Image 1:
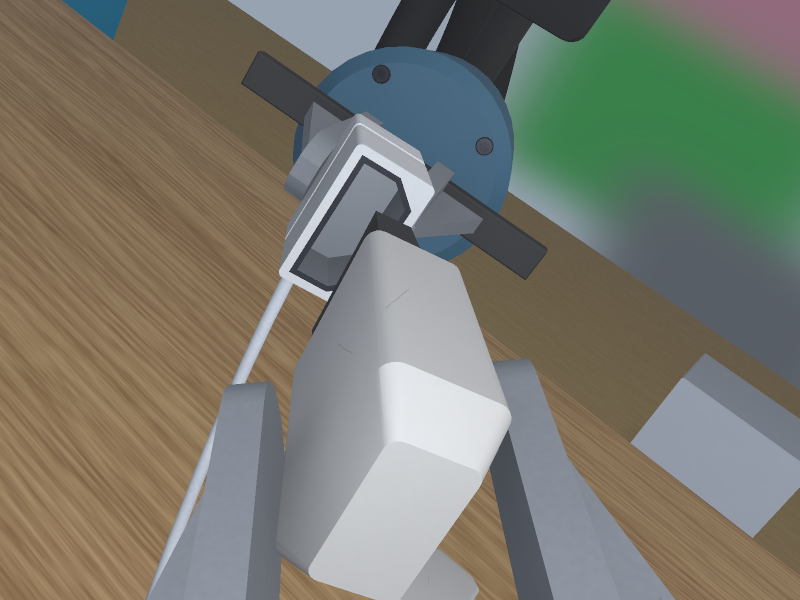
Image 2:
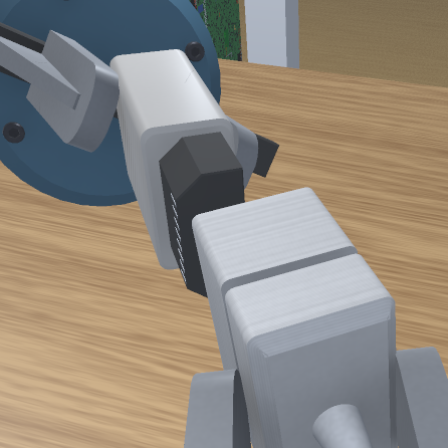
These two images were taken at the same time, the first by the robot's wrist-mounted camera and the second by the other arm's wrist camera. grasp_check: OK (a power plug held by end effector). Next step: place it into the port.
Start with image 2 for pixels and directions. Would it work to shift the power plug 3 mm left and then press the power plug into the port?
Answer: Not yet. That move goes the wrong way. Turn the power plug 5° clockwise, as seen from its rear end. Shift the power plug 3 mm right. Then guide it straight in.
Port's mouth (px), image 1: x=355, y=232
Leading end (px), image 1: x=371, y=284
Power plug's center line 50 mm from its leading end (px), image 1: x=390, y=492
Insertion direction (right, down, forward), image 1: [-0.07, -0.44, 0.90]
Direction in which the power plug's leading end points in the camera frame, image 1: [-0.07, -0.44, 0.90]
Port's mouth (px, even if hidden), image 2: x=266, y=291
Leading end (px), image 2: x=215, y=241
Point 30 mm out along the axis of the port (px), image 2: x=214, y=191
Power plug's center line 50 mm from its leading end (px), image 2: x=155, y=116
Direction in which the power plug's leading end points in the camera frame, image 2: [0.36, 0.57, -0.74]
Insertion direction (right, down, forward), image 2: [0.36, 0.57, -0.74]
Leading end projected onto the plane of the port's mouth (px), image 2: x=244, y=302
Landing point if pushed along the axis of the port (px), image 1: x=368, y=245
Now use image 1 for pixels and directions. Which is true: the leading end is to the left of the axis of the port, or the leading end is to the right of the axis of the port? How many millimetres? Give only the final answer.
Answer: Right, 2 mm
